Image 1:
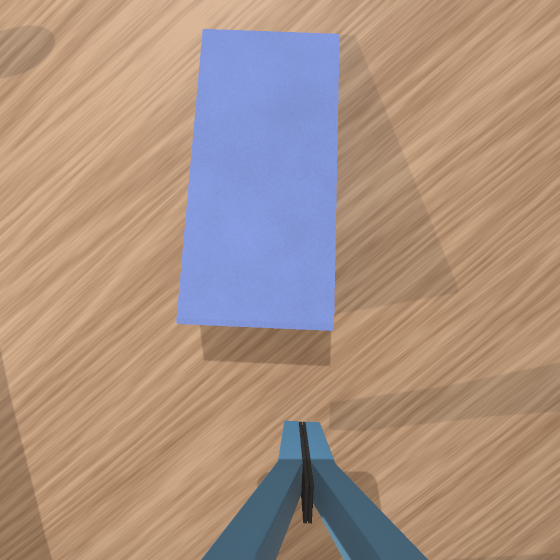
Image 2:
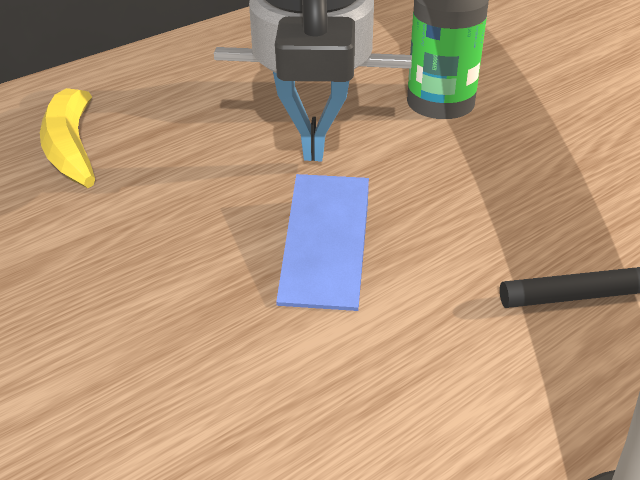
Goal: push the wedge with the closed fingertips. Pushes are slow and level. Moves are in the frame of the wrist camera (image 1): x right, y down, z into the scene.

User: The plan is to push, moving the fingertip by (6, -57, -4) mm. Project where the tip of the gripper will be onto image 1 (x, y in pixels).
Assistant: (318, 285)

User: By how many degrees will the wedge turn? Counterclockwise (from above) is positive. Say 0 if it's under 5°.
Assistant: 7
